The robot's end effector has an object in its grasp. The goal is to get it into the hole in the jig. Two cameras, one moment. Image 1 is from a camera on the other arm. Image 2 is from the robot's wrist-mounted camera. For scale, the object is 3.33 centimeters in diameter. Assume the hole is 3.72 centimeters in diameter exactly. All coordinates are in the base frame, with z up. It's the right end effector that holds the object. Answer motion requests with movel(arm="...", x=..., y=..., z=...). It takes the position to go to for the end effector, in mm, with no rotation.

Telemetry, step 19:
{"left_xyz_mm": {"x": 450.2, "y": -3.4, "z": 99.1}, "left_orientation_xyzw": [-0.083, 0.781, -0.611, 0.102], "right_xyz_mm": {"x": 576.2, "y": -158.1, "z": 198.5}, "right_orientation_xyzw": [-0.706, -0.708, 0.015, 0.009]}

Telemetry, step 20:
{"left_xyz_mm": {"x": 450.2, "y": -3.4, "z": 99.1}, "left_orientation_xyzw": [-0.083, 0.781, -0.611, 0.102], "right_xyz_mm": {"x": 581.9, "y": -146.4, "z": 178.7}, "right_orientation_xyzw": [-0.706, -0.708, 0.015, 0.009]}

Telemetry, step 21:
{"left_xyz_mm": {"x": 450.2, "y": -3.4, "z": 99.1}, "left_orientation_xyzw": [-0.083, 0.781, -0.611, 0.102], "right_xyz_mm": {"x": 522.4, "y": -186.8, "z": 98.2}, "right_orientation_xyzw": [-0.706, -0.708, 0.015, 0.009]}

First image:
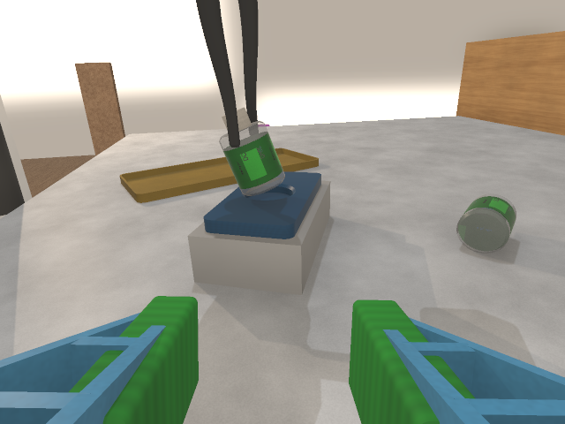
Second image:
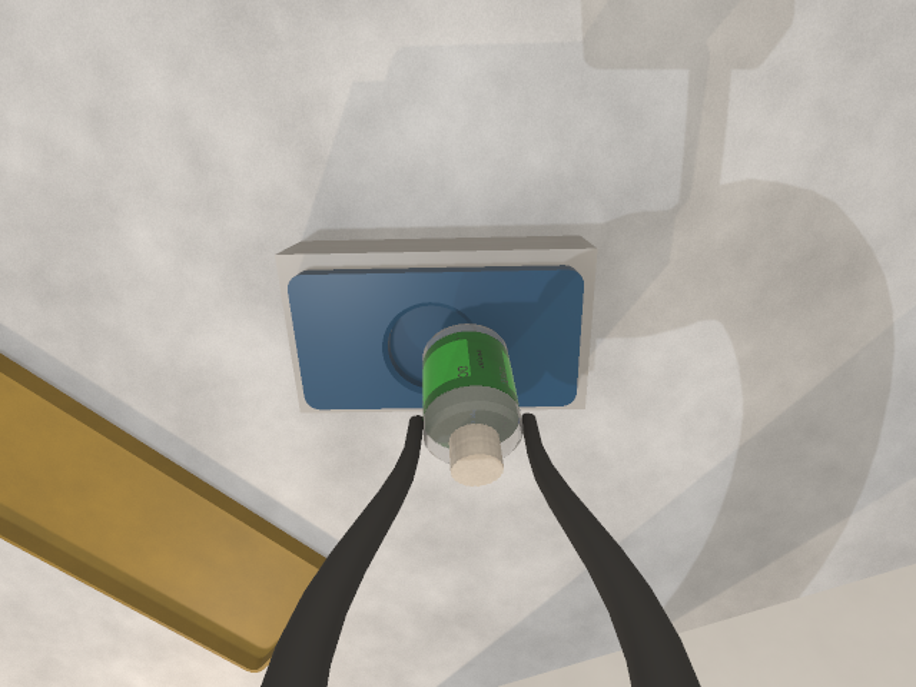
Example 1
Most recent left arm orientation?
[-0.083, 0.781, -0.611, 0.102]

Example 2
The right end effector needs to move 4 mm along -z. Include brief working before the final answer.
Now at {"x": 522.4, "y": -186.8, "z": 98.2}
Move by {"x": 0.0, "y": 0.0, "z": -4.0}
x: 522.4 + 0.0 = 522.4
y: -186.8 + 0.0 = -186.8
z: 98.2 - 4.0 = 94.2
Answer: movel(arm="right", x=522.4, y=-186.8, z=94.2)
